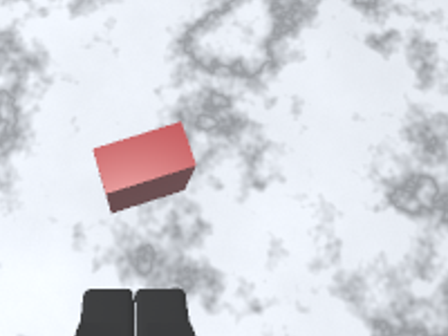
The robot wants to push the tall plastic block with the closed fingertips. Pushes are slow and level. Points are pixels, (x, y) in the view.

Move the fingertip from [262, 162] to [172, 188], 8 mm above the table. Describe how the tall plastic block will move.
It slides, and turns clockwise by about 25° (seen from above).

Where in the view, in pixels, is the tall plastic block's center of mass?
[143, 171]

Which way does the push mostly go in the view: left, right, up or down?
left
